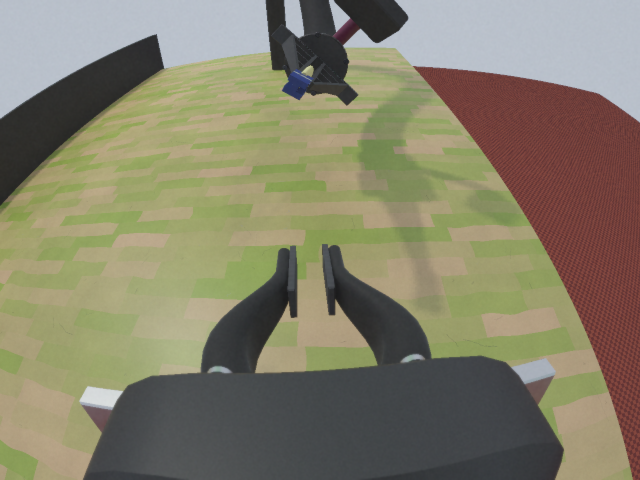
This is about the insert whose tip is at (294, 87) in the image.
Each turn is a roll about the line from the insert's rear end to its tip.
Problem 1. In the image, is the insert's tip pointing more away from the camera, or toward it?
Toward
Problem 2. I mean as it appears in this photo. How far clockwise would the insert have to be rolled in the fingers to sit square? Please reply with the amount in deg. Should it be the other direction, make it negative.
14.6
